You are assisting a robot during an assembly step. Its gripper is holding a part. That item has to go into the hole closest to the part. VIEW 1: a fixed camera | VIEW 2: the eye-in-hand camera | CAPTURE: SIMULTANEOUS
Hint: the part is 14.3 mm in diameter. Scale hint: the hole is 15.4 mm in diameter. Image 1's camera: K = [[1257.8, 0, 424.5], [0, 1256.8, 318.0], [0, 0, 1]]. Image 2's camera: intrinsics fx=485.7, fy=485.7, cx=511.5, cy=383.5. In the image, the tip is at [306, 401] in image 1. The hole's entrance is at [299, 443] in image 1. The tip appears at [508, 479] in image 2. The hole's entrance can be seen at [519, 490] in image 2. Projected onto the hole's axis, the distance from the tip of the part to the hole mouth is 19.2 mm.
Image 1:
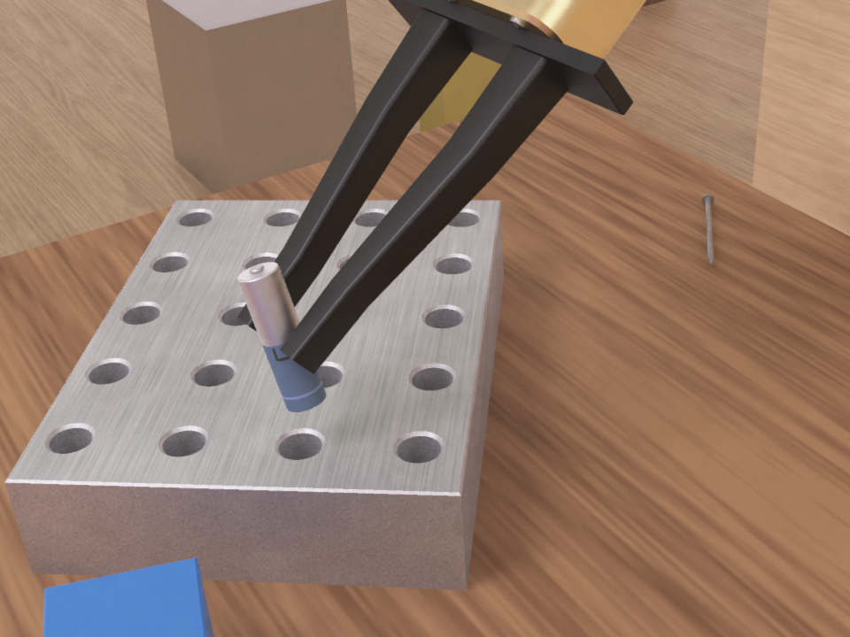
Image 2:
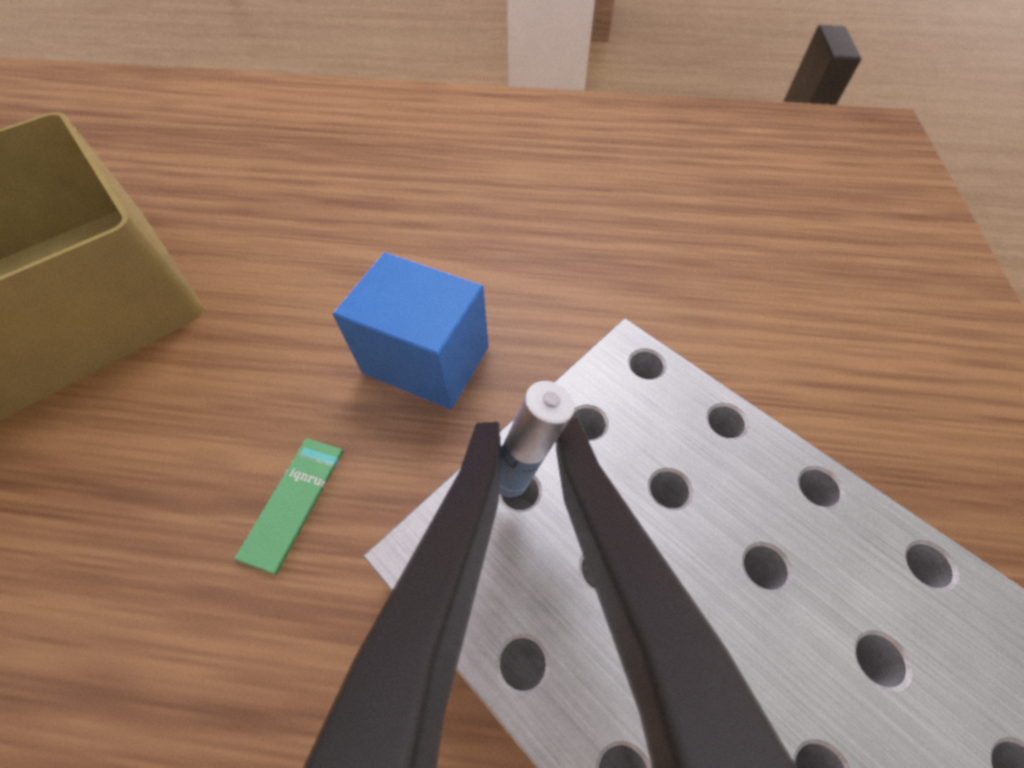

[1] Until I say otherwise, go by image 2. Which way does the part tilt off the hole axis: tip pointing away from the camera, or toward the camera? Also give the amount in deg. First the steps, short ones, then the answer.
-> Tip at [508, 479]
50 mm back along its center line: [550, 400]
If it were straight, that would be at [505, 412]
The difference has a component of 14.5 px away from the camera
At about 3.18 px/mm, that's 14.5 / 3.18 = 4.6 mm
Its top leans asin(4.6 / 50) = 5° that way, so its tip points toward the camera
=> toward, 5°

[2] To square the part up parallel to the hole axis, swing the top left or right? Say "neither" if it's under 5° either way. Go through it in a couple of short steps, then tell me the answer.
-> Tip at [508, 479]
50 mm back along its center line: [550, 400]
If it were straight, that would be at [505, 412]
The difference has a component of 45.6 px right
At about 3.63 px/mm, that's 45.6 / 3.63 = 12.6 mm
Its top leans asin(12.6 / 50) = 15° that way, so its tip points left
=> left

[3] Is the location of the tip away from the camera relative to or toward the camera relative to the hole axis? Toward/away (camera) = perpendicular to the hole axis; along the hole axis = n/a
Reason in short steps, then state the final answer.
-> Image 2: tip at [508, 479], hole at [519, 490]
Image 1: tip at [306, 401], hole at [299, 443]
Let g be the gap along the axis, d the offset away from image 2's camera, and s the offset to the right in image 2
s ≈ -4.2 mm
In image 2 it looks 3.8 mm out along the axis: 0.33 g + 0.94 d + 0.03 s = 3.8
In image 1 it looks 13.8 mm out along the axis: 0.79 g - 0.29 d + 0.53 s = 13.8
Solving: g = 19.3 mm, d = -2.6 mm
=> toward

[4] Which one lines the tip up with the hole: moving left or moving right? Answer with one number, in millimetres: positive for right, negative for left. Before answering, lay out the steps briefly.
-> Tip at [508, 479], hole at [519, 490]
Gap along the axis ≈ 19.2 mm
Pushed straight in, it lands at [509, 496]
Its miss has a component of 10.6 px left
Scale that way ≈ 2.54 px/mm
Offset = 10.6 / 2.54 = 4.2 mm
=> 4.2

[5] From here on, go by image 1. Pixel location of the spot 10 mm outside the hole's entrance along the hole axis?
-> [296, 421]

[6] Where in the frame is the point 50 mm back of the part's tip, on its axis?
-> [257, 271]

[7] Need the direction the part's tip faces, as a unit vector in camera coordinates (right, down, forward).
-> [0.28, 0.88, 0.39]

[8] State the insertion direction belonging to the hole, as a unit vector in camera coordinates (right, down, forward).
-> [0.06, 0.84, 0.53]

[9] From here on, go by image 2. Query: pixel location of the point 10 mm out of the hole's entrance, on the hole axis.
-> [519, 481]

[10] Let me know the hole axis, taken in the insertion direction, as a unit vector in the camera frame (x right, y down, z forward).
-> [0.01, 0.53, 0.85]

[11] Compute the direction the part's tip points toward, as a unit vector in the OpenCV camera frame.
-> [-0.24, 0.59, 0.77]

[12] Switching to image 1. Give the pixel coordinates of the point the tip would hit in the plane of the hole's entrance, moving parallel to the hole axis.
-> [312, 446]

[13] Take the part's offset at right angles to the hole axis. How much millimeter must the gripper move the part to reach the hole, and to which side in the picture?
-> 4.3 mm to the left

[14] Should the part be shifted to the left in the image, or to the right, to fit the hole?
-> It should be shifted to the left.

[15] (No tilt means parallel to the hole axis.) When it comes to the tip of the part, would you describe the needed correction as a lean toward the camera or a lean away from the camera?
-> Away

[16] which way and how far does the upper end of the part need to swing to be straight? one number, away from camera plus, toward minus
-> -10°
